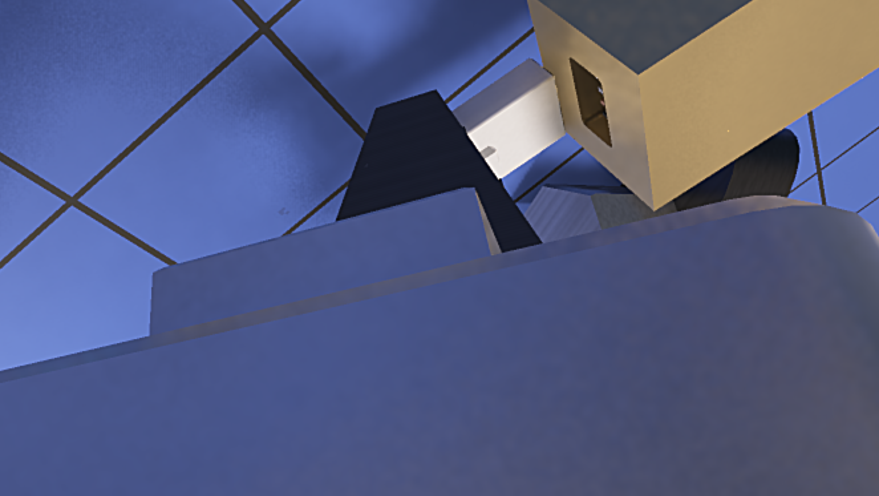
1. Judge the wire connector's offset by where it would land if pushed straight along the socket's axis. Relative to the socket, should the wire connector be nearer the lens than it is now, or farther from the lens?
Nearer
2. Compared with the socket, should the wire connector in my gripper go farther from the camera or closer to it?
It should go closer to the camera.
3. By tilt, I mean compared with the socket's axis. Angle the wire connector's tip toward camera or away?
toward
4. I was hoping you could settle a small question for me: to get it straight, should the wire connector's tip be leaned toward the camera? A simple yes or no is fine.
Yes
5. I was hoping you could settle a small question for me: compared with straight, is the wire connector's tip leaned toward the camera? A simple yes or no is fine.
No
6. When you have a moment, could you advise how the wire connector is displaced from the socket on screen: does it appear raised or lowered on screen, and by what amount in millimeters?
Raised, 3.7 mm
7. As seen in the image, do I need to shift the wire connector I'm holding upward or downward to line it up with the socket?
downward
